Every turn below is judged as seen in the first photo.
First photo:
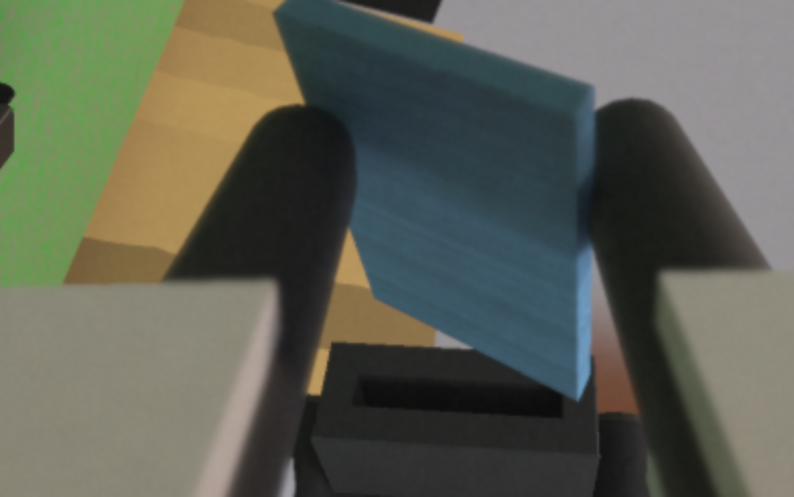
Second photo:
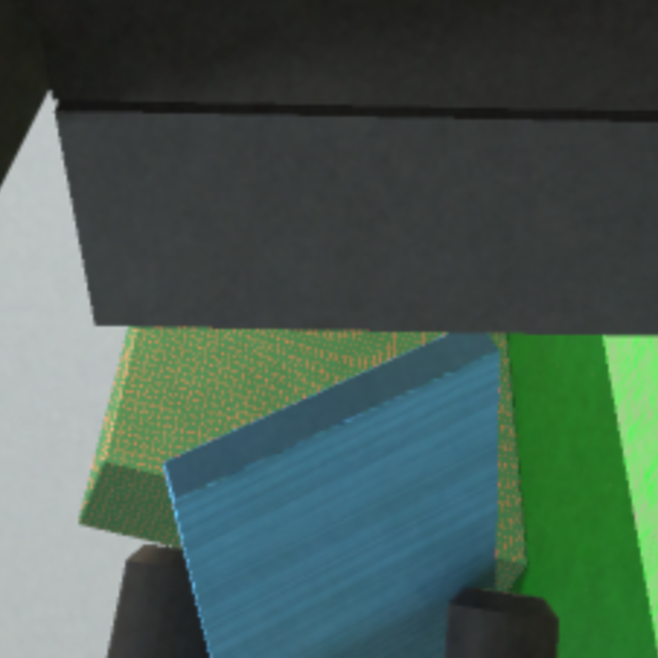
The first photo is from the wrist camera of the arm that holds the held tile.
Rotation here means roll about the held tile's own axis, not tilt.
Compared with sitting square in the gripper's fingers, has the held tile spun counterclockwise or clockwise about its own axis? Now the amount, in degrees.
Clockwise, 30°
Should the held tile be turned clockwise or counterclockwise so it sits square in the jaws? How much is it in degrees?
Counterclockwise, 30°
